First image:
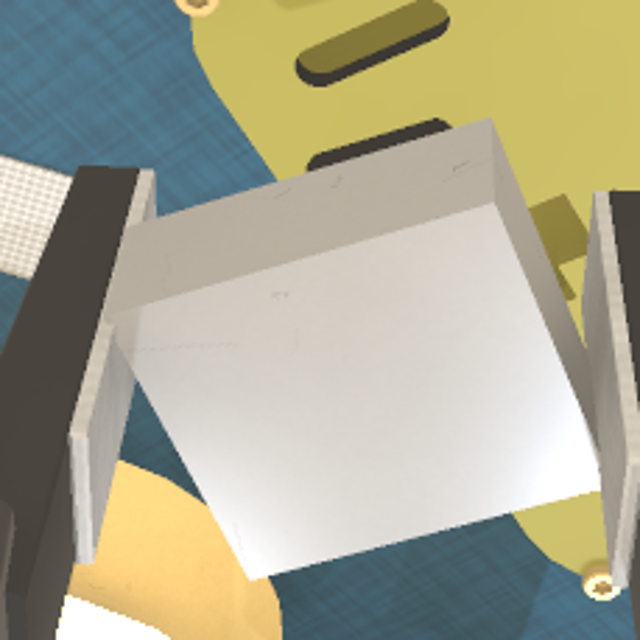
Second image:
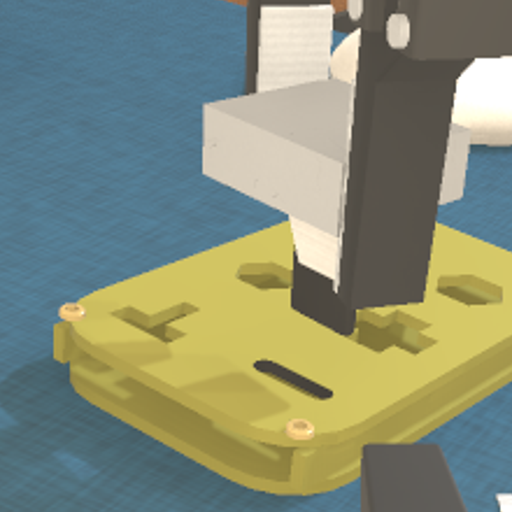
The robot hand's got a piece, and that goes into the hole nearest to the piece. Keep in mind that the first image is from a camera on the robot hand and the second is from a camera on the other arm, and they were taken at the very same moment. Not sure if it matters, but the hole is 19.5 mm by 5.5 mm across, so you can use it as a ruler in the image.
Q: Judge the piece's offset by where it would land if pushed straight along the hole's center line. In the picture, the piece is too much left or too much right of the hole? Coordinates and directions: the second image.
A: Too much right

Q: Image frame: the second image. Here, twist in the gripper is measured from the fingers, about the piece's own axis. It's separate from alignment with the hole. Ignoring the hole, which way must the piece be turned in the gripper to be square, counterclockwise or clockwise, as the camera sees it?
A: It must be turned clockwise in the gripper.

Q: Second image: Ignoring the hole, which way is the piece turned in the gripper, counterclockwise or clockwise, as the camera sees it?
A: It's turned counterclockwise in the gripper.

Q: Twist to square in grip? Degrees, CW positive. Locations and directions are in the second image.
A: +23°

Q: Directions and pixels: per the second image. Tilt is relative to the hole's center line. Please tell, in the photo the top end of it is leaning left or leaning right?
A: left

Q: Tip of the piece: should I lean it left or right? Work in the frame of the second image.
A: Left.

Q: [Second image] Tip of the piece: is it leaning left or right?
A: Right.

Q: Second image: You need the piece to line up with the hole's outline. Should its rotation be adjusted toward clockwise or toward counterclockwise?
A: It should be adjusted toward counterclockwise.

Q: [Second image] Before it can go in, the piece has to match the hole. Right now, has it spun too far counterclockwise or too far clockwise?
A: clockwise

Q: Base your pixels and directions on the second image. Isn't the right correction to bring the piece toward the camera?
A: Yes
